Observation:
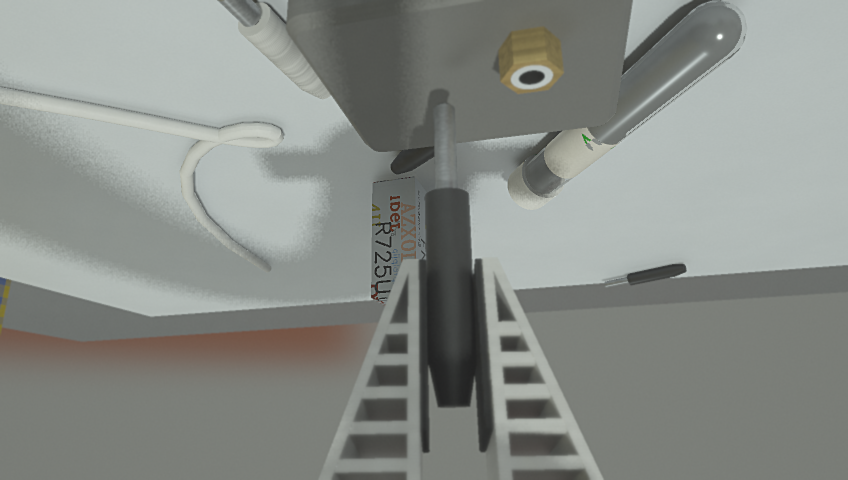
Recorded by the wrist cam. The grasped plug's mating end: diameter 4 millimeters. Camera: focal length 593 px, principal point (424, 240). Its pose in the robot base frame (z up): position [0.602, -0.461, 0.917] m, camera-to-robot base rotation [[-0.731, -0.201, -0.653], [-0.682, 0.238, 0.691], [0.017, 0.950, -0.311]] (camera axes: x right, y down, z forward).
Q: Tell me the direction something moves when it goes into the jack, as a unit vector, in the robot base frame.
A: [0.00, 0.00, -1.00]
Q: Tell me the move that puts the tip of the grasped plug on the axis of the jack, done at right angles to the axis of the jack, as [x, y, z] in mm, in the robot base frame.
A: [-4.8, -16.6, 0.0]
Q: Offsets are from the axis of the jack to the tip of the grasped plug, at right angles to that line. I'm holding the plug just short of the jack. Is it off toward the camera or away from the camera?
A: It's off away from the camera.
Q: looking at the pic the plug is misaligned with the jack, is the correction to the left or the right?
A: to the right
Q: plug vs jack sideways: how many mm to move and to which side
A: 15.8 mm, right
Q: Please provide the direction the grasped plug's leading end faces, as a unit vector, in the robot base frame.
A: [0.00, 0.00, -1.00]
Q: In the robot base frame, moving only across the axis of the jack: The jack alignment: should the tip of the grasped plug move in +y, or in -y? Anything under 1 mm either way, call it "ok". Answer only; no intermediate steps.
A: -y
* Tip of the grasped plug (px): (443, 106)
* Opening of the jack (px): (531, 77)
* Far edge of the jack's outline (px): (531, 84)
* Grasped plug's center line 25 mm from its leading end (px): (448, 233)
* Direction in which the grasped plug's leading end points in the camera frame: [-0.02, -0.95, 0.31]
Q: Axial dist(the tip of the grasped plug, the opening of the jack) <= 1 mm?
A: Yes
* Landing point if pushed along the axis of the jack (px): (443, 105)
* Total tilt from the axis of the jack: 0°
